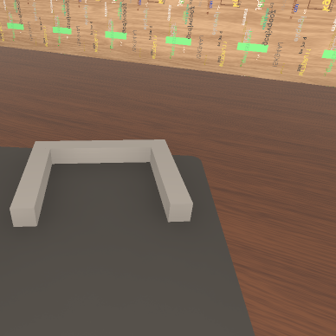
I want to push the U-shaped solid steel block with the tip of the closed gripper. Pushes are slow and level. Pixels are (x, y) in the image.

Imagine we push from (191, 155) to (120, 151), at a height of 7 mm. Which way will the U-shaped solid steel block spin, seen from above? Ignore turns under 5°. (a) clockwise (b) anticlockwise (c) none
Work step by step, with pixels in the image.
In the image, it goes mostly left.
The center of mass is at (101, 167).
The push's line passes above the center of mass.
Pushing left, above the center of mass, turns it counterclockwise.
Answer: b
